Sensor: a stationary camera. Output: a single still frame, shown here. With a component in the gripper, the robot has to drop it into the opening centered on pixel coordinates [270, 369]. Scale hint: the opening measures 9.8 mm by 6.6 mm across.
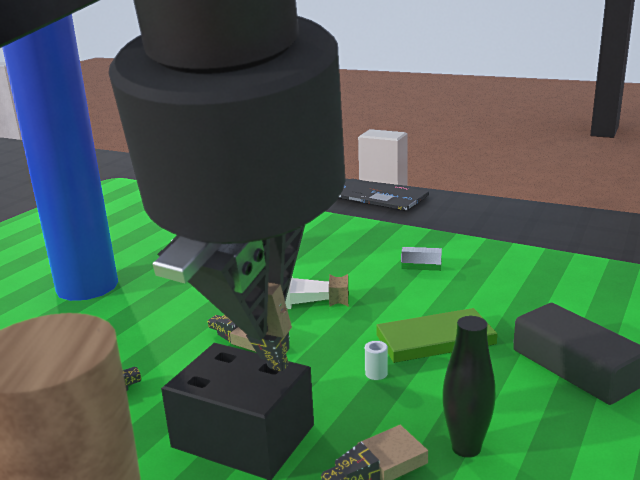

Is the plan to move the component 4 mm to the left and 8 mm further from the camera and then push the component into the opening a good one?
Not yet. Swing the component's rear end 9 deg to the right and 8 deg further from the camera, pivoting on its bottom. Then make that move, and slide it straight in.

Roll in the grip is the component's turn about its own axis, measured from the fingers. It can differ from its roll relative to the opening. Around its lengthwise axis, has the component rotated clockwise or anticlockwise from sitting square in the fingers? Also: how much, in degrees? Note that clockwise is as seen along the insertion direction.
Clockwise, 1 deg
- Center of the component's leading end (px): (278, 366)
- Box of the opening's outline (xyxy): [257, 363, 282, 375]
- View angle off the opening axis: 56 deg
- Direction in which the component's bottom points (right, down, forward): [0.18, 0.82, 0.54]
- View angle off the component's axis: 48 deg
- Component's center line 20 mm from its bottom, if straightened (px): (275, 327)
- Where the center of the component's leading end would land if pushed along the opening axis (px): (279, 377)
